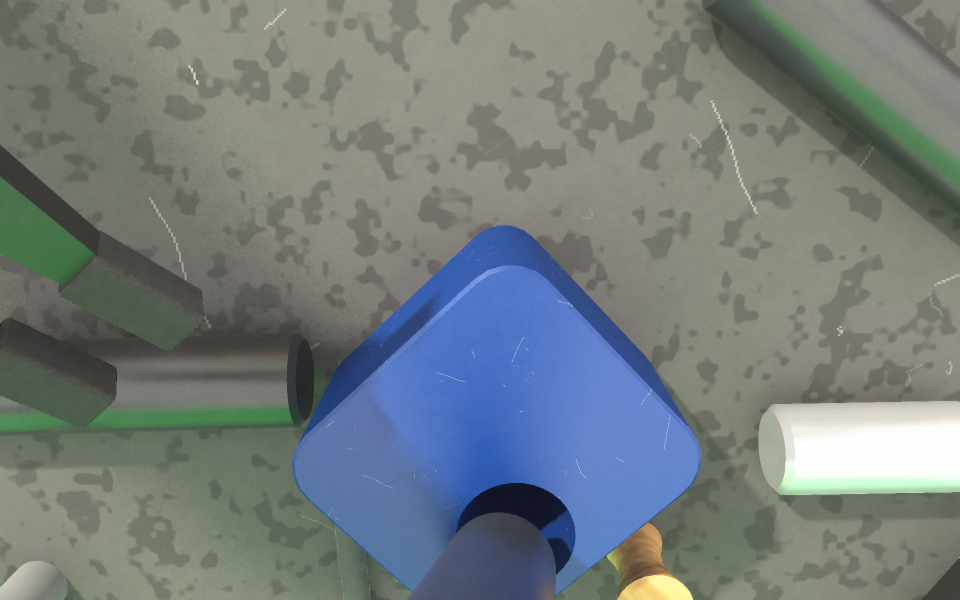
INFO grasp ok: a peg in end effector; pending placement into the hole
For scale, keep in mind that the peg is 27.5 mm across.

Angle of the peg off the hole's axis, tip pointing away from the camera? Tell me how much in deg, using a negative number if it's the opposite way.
22
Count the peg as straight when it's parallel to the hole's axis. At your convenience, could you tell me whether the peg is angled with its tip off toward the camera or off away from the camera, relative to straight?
Away
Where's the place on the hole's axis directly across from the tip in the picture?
[516, 547]
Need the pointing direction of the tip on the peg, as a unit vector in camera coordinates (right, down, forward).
[0.10, 0.12, 0.99]
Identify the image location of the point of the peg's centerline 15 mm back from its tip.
[495, 582]
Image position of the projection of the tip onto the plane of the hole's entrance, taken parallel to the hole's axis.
[499, 557]
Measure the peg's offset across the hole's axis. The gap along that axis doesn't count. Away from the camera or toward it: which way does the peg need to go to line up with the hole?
toward
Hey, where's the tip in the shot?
[500, 568]
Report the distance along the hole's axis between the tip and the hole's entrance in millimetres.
5 mm
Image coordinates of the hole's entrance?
[515, 537]
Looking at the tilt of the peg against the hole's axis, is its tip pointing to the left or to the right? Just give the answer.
right
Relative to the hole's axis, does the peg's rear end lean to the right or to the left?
left
